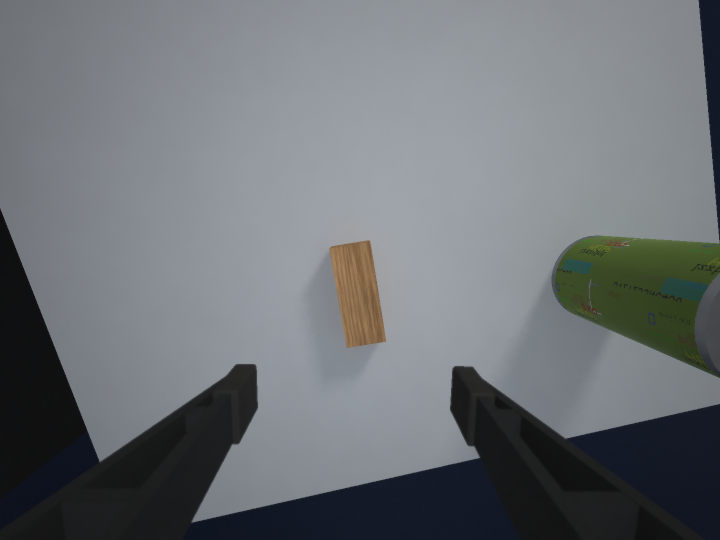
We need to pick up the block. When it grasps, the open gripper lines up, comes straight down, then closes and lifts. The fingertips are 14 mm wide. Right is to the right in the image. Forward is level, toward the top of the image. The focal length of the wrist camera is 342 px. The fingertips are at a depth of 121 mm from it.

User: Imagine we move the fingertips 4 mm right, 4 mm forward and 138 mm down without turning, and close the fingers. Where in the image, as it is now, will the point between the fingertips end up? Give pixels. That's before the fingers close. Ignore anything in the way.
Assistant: (361, 292)

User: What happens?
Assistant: It's held firmly, and lifts cleanly.

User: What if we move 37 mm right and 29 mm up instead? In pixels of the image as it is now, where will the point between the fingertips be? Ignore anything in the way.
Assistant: (490, 439)

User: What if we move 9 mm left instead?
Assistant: (330, 387)

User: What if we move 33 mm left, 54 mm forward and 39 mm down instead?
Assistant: (279, 229)

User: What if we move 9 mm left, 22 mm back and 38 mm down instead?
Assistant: (336, 393)

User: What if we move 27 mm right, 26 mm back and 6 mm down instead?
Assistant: (426, 442)

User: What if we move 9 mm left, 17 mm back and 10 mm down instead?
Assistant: (331, 415)

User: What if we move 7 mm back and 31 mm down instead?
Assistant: (355, 369)

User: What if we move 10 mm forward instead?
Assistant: (354, 360)
